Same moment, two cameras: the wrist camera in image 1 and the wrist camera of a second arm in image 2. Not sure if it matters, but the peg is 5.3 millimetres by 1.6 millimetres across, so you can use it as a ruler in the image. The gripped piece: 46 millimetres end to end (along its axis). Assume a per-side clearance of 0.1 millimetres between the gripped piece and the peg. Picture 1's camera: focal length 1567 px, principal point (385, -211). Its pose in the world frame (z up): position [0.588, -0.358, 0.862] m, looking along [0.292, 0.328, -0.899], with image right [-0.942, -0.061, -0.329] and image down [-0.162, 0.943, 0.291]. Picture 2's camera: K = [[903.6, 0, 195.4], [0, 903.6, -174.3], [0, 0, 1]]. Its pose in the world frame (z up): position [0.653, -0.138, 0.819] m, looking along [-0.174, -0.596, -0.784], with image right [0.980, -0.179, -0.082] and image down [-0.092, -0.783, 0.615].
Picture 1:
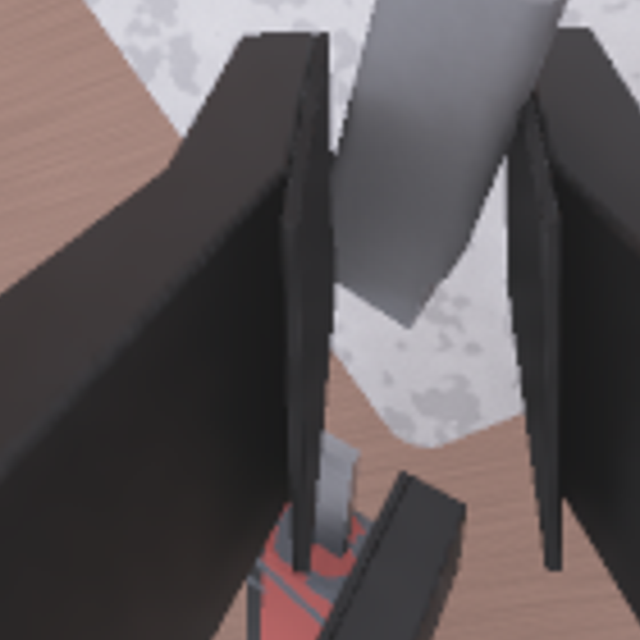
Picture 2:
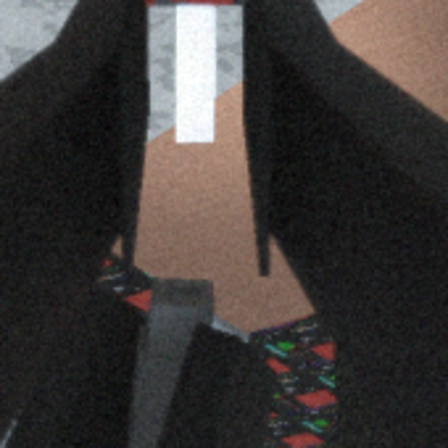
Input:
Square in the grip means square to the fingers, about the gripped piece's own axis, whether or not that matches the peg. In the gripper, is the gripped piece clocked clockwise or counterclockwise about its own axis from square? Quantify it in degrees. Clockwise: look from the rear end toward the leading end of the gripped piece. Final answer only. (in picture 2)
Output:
Clockwise, 31°
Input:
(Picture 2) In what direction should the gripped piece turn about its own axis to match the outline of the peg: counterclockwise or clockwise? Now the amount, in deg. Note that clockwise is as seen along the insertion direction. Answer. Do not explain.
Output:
Counterclockwise, 1°
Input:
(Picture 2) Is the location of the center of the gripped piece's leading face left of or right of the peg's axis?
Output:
Left
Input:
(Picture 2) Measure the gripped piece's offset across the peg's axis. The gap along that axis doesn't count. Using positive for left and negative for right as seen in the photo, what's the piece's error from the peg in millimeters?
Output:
+1.6 mm
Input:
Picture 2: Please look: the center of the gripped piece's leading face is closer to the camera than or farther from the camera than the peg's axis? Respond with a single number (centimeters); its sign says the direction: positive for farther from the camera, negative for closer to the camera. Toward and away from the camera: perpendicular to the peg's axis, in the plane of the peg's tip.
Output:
+0.26
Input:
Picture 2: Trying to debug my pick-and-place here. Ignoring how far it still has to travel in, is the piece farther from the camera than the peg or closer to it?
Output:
Farther
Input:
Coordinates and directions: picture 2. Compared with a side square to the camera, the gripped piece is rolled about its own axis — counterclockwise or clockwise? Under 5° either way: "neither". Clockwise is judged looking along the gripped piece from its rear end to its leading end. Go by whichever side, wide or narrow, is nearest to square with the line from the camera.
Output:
Clockwise
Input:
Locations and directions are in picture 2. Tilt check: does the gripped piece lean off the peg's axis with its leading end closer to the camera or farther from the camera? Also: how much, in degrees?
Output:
0°
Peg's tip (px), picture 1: (333, 444)
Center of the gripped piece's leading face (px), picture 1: (378, 274)
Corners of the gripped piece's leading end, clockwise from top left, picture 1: (349, 218), (443, 278), (409, 332), (313, 270)
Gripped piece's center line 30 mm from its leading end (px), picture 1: (444, 76)
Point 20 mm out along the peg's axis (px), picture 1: (342, 342)
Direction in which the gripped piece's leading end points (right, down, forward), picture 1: [-0.16, 0.69, 0.71]
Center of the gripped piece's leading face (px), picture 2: (183, 291)
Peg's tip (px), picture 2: (194, 138)
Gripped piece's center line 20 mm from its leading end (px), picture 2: (169, 394)
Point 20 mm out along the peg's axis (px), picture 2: (194, 255)
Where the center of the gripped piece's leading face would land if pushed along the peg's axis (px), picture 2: (183, 127)
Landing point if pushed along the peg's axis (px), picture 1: (360, 429)
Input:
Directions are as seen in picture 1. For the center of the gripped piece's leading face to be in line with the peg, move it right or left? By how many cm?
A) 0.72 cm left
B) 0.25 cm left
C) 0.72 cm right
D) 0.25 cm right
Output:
B
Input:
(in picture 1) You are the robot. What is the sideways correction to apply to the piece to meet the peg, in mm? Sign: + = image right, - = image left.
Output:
-2.5 mm
